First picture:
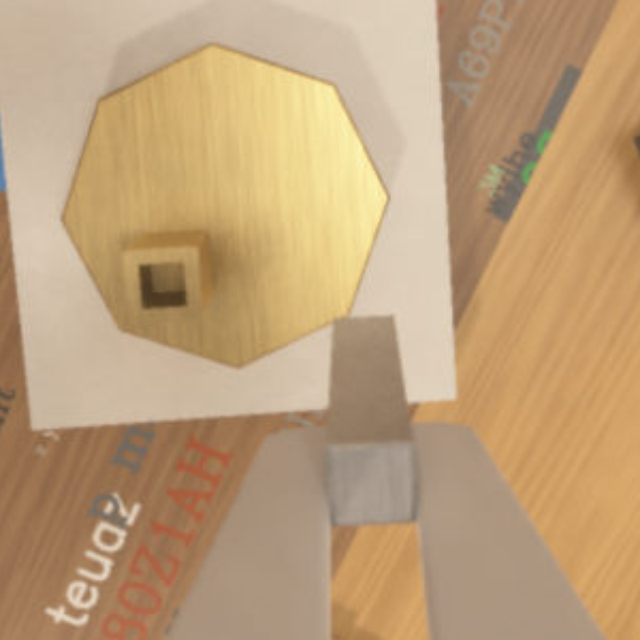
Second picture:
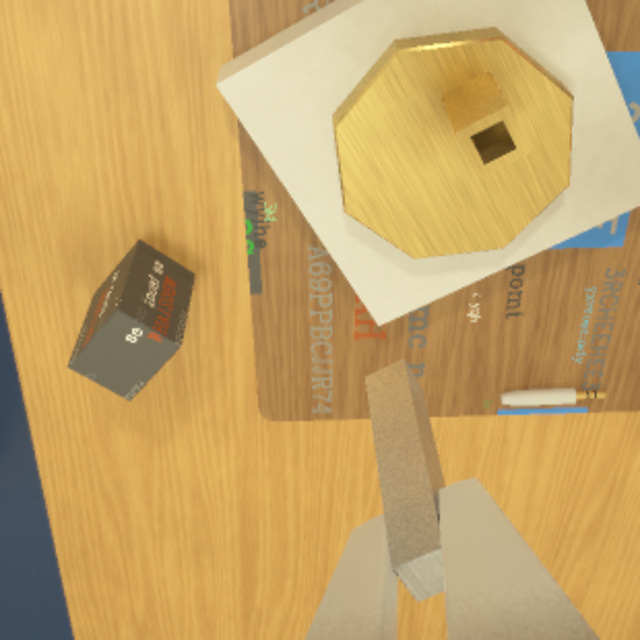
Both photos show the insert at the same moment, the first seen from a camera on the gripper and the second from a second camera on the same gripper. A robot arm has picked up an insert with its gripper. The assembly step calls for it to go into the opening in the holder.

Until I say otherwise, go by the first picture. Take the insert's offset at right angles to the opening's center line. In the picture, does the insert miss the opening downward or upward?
It misses upward in the picture.

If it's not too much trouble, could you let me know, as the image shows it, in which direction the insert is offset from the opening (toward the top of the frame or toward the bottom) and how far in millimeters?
Toward the top of the frame, 5 mm

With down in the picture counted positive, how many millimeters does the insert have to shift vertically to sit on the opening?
5 mm

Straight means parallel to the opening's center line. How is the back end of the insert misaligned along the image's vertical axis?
Tilted down

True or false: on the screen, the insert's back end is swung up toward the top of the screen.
False

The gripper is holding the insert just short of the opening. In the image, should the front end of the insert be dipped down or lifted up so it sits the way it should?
down

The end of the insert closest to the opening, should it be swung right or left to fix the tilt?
It should be swung left.

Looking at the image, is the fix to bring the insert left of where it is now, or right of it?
The fix is to bring it left.
